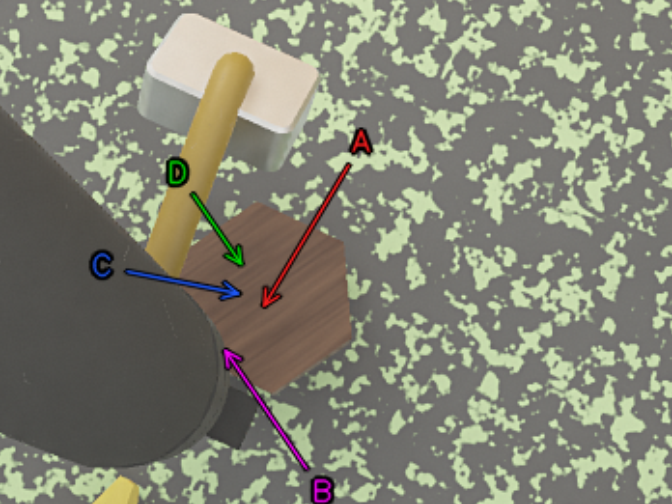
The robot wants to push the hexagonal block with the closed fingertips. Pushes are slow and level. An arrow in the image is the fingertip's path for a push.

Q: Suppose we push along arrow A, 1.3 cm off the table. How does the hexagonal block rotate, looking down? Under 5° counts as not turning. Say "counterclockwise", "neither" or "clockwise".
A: neither
